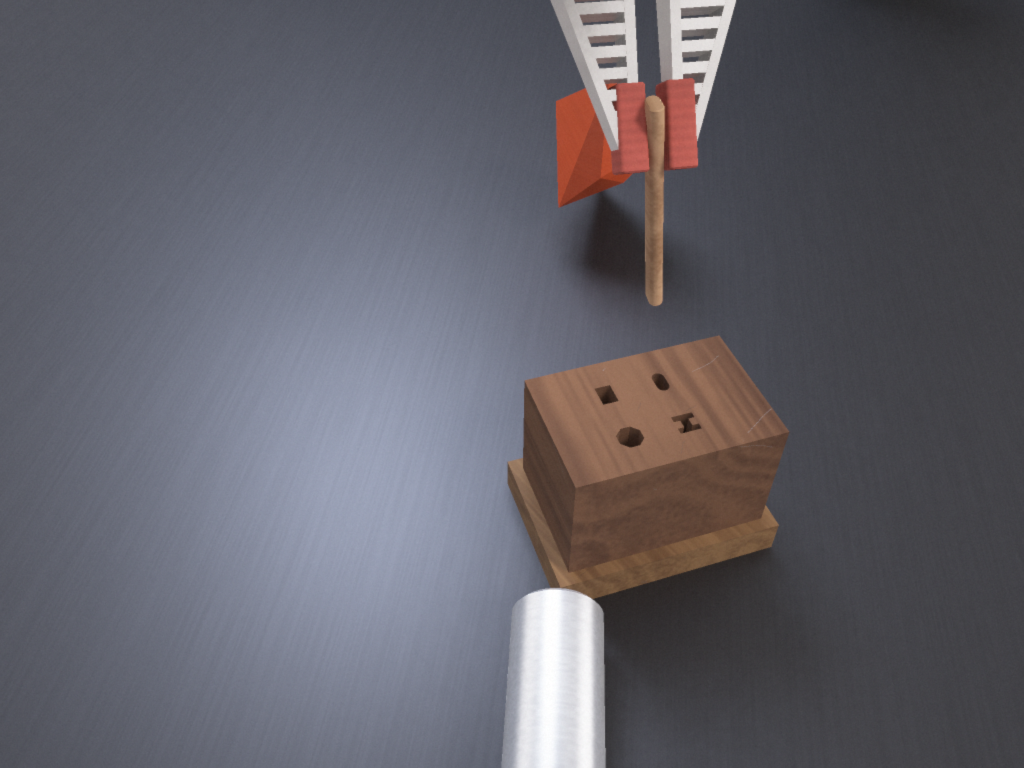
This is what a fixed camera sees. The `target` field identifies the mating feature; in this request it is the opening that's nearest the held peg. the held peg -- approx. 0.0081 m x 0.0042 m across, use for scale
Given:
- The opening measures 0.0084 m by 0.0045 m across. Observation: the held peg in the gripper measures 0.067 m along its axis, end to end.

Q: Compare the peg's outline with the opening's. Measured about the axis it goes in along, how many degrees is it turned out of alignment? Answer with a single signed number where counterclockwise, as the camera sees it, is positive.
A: -9.1 degrees
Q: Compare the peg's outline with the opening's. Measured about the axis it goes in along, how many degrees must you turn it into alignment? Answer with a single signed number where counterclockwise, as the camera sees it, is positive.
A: +9.1 degrees
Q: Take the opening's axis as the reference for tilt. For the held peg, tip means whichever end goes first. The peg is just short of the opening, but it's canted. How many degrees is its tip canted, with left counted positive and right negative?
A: -6.0°
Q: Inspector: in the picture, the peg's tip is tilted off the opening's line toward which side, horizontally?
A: Right
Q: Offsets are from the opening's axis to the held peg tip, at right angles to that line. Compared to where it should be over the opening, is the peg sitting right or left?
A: left
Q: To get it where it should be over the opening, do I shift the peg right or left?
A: right
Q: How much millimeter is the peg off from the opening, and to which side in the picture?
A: 6.3 mm to the left
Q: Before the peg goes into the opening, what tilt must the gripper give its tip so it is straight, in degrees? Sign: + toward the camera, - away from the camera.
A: +3.1°
